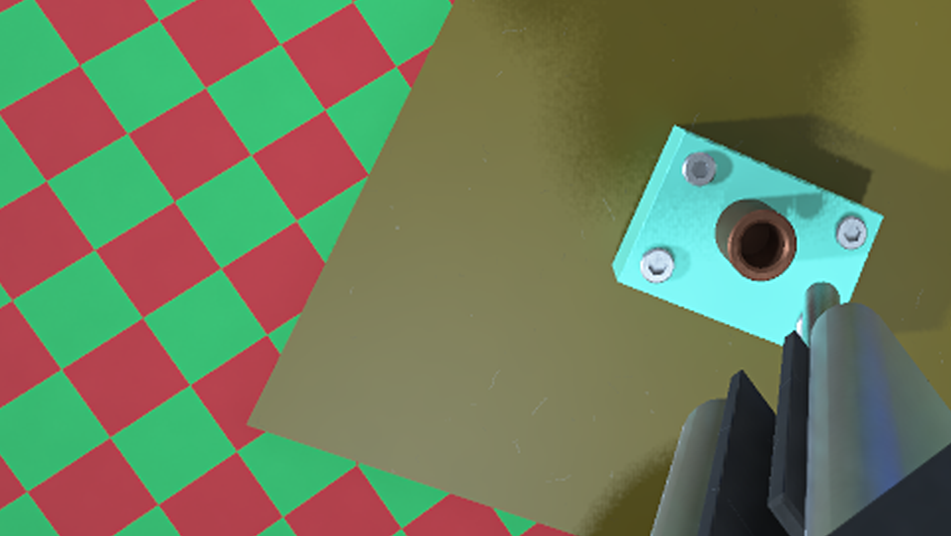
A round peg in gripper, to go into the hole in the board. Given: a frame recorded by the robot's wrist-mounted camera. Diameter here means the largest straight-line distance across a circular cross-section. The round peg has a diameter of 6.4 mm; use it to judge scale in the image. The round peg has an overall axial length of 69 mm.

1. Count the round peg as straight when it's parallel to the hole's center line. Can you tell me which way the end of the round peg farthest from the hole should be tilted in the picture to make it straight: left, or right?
Right

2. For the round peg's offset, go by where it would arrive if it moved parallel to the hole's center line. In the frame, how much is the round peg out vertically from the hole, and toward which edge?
7.4 mm, toward the bottom edge

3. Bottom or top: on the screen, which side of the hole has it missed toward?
bottom

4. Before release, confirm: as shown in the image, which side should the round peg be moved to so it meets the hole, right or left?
Left

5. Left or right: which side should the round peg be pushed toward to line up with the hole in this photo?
left

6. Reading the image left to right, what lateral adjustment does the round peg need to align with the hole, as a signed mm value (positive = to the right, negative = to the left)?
-7.9 mm
